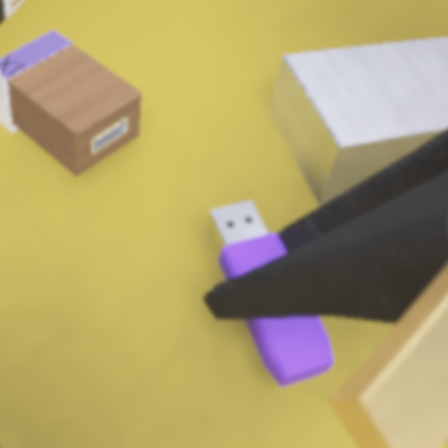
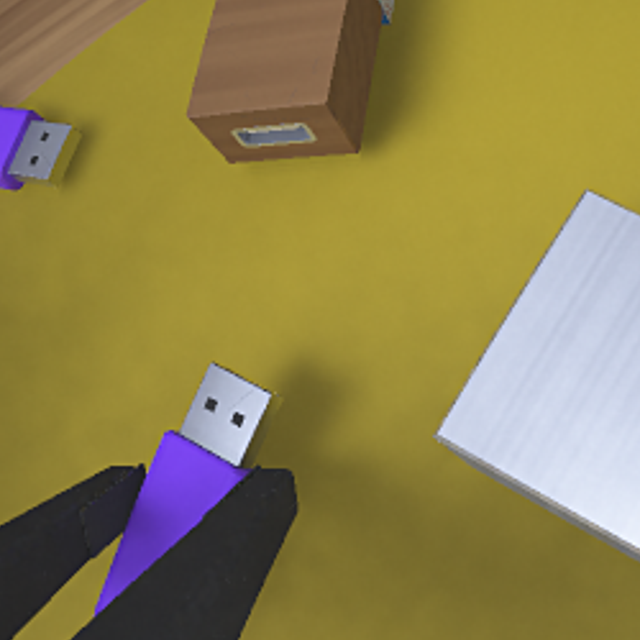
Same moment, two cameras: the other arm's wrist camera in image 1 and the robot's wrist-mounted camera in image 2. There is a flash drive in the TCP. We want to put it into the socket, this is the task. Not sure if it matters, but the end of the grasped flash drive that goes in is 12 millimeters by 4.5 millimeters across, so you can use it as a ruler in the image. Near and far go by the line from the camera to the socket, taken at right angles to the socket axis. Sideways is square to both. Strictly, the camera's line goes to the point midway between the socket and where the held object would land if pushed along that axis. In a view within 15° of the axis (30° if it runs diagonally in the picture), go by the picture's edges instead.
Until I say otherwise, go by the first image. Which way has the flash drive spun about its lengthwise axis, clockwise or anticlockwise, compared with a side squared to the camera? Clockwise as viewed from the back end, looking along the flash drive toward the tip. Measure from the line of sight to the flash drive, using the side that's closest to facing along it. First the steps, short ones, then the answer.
Across its tip, its midline runs from [208, 214] to [249, 204]
Square to the camera, that would run from [208, 219] to [249, 199]
So it's rolled about 25° clockwise
=> clockwise
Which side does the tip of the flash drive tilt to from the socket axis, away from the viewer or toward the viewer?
away
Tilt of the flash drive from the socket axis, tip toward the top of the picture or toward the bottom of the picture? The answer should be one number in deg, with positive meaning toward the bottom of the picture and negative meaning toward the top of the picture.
-23
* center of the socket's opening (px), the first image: [109, 135]
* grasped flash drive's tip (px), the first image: [229, 209]
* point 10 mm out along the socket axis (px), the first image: [134, 154]
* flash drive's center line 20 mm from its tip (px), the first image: [259, 273]
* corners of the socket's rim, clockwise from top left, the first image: [93, 139], [125, 119], [125, 131], [93, 151]
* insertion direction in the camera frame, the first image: [-0.66, -0.59, 0.46]
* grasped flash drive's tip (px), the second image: [247, 379]
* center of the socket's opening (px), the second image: [273, 135]
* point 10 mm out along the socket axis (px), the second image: [263, 189]
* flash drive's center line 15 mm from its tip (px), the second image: [206, 470]
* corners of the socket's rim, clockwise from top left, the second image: [235, 132], [302, 125], [312, 139], [246, 145]
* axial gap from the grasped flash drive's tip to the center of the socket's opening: 42.4 mm
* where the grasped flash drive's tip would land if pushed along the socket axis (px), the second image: [284, 126]
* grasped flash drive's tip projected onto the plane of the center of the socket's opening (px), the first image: [117, 124]
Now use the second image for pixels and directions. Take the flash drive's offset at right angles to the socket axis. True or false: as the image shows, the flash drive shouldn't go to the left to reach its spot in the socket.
False
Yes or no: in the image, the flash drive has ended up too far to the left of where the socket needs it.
No
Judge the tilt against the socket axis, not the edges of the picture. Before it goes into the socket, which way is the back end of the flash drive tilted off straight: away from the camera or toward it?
The back end is tilted 16° away from the camera.
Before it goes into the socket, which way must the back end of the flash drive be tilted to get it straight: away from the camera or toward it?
The back end must be tilted 16° toward the camera.
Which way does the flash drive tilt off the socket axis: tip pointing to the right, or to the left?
right
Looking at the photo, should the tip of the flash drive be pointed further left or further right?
It should be pointed further left.
